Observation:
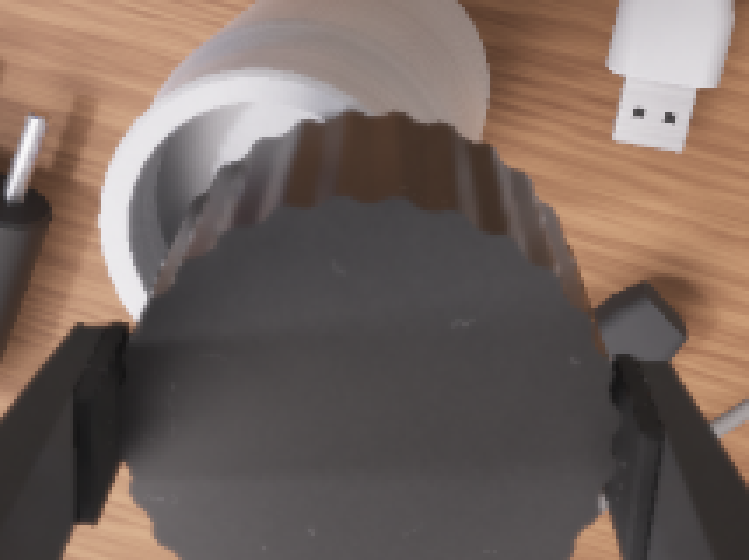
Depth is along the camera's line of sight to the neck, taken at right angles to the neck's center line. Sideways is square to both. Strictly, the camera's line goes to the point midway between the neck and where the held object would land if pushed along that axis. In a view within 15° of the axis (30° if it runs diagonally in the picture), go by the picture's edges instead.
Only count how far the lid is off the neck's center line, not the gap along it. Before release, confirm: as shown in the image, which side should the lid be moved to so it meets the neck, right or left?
Left
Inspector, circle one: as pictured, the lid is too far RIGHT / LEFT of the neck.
Right
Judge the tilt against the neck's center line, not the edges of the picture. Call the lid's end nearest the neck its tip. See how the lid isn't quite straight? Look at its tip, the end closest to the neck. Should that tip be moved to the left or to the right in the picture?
Right
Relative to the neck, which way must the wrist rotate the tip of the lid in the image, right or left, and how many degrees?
Right, 6 degrees
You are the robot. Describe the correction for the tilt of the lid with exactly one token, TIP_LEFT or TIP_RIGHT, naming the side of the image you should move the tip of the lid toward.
TIP_RIGHT
